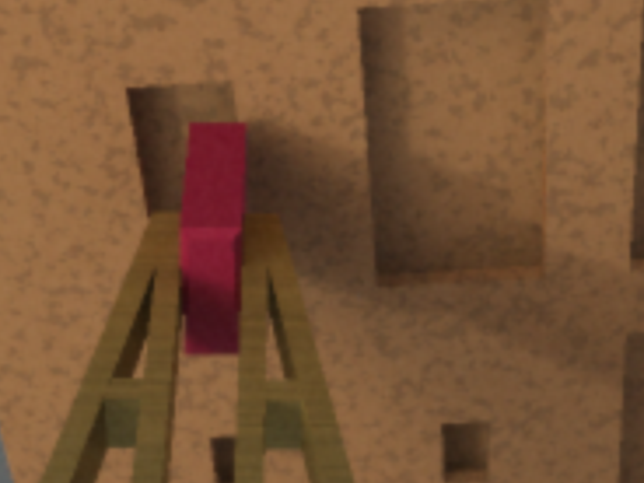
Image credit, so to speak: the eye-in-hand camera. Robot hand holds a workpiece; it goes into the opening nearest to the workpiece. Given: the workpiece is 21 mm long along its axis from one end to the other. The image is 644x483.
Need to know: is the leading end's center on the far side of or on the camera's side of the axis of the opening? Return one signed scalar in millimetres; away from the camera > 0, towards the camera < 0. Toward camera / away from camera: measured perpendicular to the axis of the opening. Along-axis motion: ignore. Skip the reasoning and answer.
1

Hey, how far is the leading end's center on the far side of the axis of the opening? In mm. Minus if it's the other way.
1

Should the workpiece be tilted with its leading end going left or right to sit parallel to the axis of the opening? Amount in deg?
0 deg
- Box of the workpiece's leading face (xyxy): [197, 123, 240, 235]
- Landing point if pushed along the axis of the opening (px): [219, 175]
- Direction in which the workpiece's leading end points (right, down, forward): [0.01, -0.56, 0.83]

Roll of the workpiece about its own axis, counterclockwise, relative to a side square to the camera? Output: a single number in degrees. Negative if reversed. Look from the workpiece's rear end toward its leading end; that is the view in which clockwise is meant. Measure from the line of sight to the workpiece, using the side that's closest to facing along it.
4
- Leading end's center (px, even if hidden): [219, 181]
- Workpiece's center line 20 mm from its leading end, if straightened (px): [212, 293]
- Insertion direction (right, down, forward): [0.01, -0.55, 0.83]

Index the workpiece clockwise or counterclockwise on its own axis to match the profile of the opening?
Counterclockwise

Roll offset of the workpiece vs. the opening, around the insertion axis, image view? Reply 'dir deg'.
cw 5
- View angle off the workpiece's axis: 38 deg
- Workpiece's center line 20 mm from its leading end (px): [212, 294]
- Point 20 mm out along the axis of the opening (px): [181, 279]
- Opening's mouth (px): [191, 168]
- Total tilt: 0 deg
